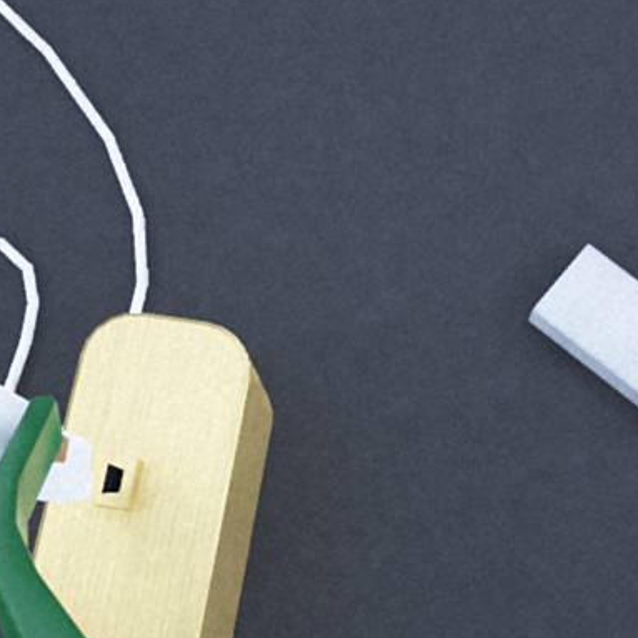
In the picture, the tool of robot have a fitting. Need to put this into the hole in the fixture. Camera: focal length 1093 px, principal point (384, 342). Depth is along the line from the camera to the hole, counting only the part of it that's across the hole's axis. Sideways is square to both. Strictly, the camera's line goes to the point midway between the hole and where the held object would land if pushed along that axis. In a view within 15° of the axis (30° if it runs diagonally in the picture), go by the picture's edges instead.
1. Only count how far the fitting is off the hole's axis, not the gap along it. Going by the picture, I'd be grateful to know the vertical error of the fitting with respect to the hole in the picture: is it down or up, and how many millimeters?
Down, 3.1 mm

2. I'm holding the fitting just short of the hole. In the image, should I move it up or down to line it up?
up

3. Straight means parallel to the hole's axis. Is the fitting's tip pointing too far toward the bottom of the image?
Yes

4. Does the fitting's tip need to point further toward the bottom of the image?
No

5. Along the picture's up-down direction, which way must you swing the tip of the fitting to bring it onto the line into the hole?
Upward
